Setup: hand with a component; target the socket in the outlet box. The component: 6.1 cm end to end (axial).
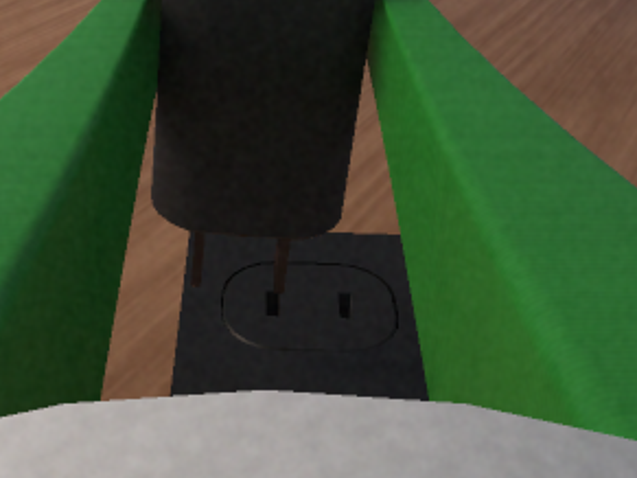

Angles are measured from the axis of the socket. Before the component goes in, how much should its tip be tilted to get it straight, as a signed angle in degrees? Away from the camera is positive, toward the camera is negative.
-4°

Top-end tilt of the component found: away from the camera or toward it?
The top end is tilted 4° toward the camera.

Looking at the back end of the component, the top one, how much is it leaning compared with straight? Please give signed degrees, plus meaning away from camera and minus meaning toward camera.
-4°

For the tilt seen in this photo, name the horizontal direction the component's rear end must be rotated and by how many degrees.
Left, 3°

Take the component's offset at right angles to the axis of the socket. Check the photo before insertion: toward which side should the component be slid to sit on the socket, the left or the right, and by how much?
The right, 12.0 mm

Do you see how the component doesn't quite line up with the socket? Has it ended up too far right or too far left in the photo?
It's ended up too far left.

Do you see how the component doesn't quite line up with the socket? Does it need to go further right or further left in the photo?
It needs to go further right.

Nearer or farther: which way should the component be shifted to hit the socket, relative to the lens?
Farther

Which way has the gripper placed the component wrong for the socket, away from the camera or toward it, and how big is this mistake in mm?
Toward the camera, 15.6 mm.

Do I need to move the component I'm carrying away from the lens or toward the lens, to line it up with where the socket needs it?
I need to move it away from the lens.
